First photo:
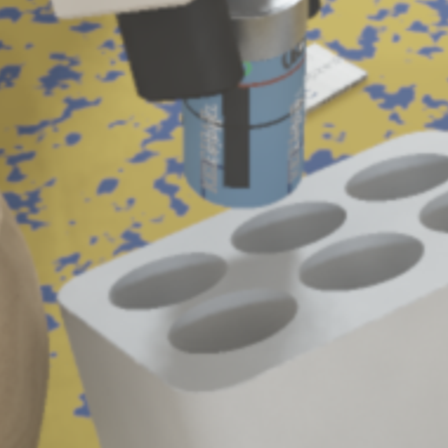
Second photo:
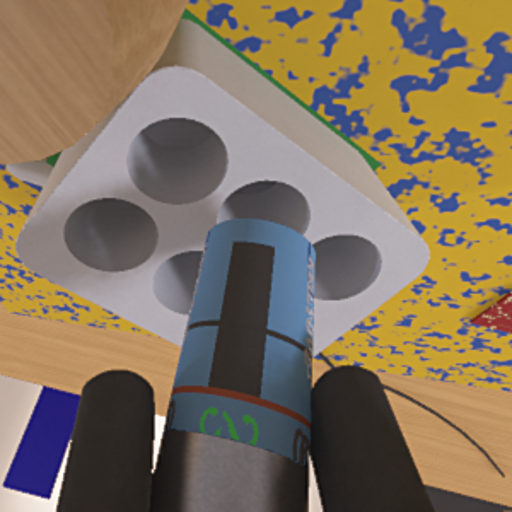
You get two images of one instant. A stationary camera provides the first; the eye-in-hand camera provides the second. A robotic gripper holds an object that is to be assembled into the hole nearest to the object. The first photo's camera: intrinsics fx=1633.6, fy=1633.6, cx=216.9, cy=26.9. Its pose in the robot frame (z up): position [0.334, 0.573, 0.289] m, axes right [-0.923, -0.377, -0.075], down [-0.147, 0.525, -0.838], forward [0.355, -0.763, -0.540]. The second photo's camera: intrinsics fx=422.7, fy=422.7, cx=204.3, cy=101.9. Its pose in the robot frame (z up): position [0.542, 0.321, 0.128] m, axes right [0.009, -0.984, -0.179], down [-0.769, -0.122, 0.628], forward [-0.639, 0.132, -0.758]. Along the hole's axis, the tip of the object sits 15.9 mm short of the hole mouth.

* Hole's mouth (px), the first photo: (288, 226)
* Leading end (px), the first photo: (243, 169)
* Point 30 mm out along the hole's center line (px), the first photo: (255, 100)
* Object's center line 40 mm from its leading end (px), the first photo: (243, 20)
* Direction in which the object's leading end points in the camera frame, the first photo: [0.01, 0.81, 0.59]
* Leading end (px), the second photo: (259, 247)
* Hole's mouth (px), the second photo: (263, 219)
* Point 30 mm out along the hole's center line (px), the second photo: (287, 311)
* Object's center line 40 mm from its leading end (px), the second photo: (232, 458)
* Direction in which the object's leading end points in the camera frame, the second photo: [0.21, -0.68, 0.70]
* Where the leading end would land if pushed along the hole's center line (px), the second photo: (250, 205)
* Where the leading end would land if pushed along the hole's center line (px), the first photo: (260, 236)
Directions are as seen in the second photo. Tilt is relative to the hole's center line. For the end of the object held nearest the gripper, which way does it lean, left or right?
left
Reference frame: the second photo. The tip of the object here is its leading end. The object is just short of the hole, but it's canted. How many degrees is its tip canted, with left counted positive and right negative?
-19°
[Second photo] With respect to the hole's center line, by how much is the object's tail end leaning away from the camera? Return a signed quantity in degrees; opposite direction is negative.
17
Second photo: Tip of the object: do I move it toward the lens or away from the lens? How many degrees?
Away from the lens, 17°
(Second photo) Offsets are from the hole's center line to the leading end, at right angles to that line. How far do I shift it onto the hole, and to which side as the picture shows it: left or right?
2.7 mm to the right
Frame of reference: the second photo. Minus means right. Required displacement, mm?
-2.7 mm
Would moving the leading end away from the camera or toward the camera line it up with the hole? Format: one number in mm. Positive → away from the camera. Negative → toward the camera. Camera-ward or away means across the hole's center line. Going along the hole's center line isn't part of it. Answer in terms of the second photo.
5.9
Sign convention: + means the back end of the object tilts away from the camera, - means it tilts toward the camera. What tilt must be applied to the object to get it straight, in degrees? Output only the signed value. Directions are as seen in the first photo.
+22
